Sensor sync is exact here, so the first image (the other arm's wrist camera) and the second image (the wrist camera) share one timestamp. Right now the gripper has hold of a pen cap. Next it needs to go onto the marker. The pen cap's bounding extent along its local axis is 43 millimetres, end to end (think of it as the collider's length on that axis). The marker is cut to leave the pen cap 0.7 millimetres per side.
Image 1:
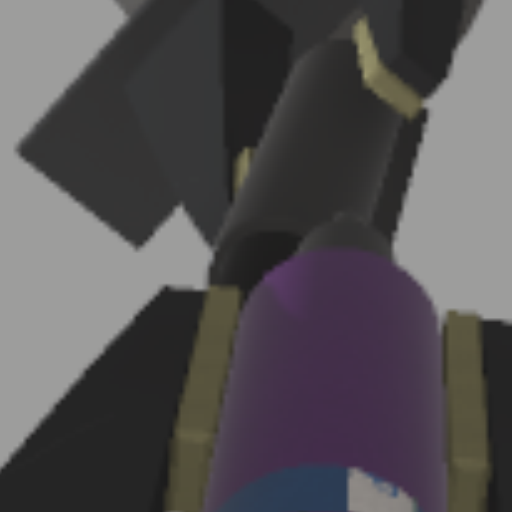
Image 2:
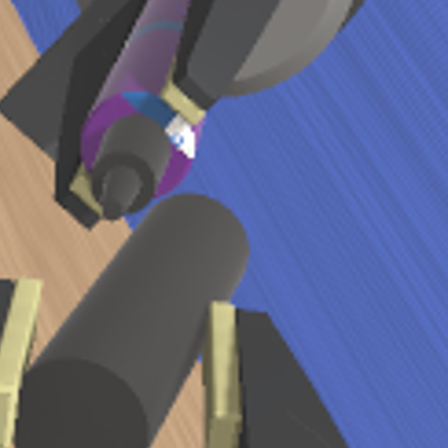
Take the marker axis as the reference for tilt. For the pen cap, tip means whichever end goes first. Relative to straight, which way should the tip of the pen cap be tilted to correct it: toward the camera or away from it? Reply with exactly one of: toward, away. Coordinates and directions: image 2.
away
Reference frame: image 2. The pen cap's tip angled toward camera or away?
toward
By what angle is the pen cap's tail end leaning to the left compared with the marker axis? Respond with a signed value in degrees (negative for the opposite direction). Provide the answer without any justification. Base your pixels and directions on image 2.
8
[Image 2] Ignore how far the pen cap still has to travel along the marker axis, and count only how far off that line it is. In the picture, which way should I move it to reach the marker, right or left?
left
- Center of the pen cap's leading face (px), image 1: (277, 284)
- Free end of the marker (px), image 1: (348, 225)
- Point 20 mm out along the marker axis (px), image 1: (354, 148)
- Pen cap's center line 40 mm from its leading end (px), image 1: (343, 107)
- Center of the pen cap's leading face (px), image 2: (193, 246)
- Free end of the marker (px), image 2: (111, 210)
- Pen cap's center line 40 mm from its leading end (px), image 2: (88, 408)
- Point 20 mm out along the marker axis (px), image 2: (85, 276)
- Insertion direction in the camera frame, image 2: [0.09, -0.26, 0.96]
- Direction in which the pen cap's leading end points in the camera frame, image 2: [0.23, -0.26, 0.94]
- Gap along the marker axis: 6 mm
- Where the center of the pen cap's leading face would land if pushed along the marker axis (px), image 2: (198, 226)
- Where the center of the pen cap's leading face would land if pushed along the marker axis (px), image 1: (272, 312)
